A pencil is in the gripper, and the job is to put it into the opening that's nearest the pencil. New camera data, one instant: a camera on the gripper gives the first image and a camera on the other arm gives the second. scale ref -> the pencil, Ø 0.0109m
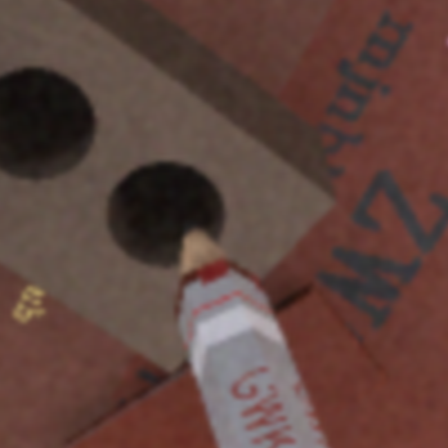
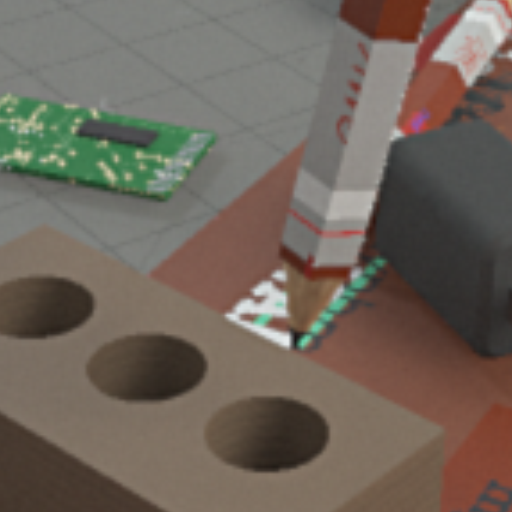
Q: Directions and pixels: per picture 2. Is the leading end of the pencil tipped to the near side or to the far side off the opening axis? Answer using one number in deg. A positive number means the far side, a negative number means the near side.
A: 7
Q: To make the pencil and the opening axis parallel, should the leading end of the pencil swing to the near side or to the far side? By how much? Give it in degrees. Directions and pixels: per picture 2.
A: Near side, 7°
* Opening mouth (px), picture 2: [267, 433]
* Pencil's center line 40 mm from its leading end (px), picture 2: [362, 90]
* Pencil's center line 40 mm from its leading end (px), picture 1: [266, 429]
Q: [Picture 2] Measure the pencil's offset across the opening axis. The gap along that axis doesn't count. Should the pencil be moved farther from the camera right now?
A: No
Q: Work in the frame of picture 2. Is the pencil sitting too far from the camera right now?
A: Yes
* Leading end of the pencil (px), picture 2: [294, 344]
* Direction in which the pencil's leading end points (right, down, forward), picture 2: [-0.24, 0.71, 0.66]
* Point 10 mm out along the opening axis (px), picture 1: [164, 249]
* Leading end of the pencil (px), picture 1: [189, 224]
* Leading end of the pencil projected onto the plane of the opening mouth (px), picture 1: [189, 187]
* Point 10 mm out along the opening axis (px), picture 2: [267, 370]
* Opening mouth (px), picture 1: [165, 215]
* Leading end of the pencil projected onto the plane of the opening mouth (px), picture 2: [293, 414]
